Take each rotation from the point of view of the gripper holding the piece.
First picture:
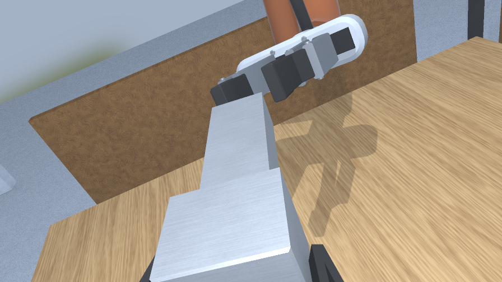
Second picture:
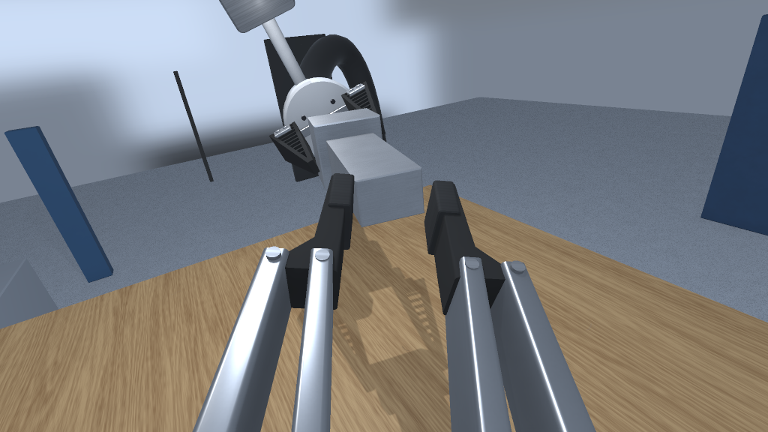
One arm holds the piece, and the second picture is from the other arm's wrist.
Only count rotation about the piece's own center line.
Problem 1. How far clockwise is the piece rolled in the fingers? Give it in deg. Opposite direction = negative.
-20
